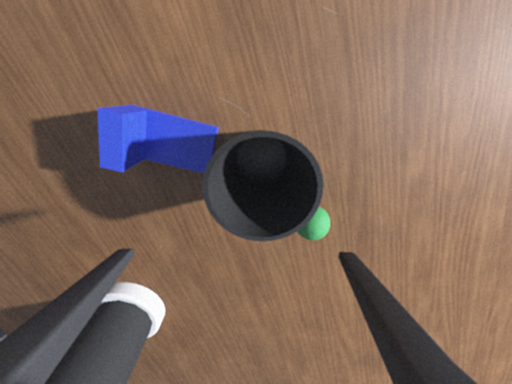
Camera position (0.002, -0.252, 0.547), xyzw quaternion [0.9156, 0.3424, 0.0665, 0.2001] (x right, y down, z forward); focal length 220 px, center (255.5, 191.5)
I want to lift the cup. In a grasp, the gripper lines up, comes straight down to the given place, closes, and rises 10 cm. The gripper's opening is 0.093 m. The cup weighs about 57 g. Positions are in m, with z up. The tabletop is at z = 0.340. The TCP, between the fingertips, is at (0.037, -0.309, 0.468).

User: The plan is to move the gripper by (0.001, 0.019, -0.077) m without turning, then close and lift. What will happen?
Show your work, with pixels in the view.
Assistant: Open fingertips: (200, 169) and (325, 171)
Their height above the table: 0.051 m
Way in: clear.
The fingers overlap it by 0.028 m from their tips.
Width at the pads: 0.074 m
Once gripped, the pads press on it about 10° from head-on.
Weight: about 57 g
Center of mass: (262, 170), 0.005 m horizontally from the middle of where it's gripped
The pads can hold that.
Answer: It's held firmly, and lifts cleanly.

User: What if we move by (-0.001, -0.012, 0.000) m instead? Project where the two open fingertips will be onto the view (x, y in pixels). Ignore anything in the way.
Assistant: (120, 265) and (317, 268)
